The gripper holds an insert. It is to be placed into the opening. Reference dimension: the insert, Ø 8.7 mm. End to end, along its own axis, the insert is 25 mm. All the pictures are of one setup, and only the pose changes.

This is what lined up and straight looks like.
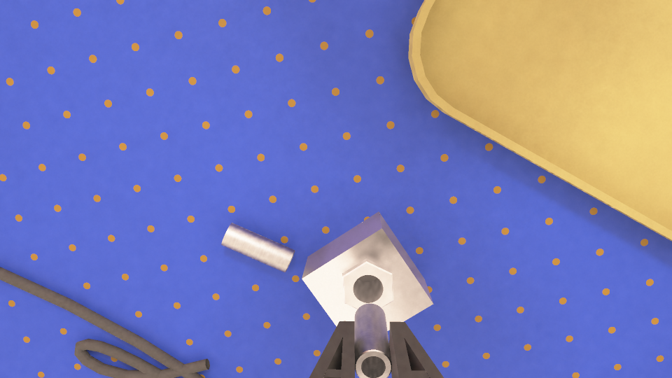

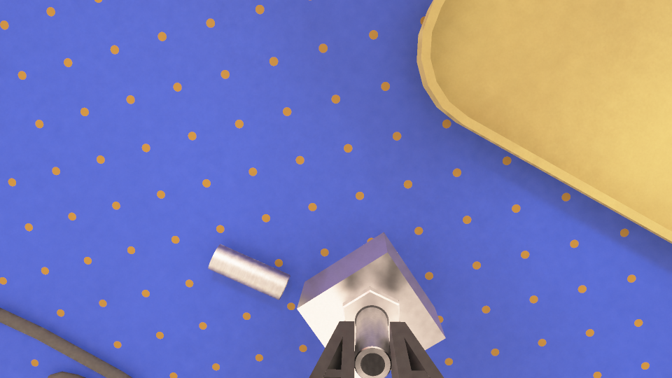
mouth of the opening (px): (371, 321)
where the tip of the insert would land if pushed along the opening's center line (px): (371, 321)
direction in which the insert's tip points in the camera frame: [0.06, -0.13, 0.99]

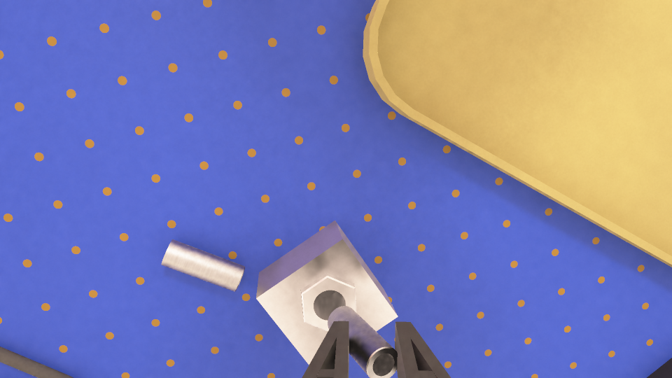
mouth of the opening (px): (329, 305)
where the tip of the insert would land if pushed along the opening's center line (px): (338, 306)
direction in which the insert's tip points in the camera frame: [-0.38, -0.17, 0.91]
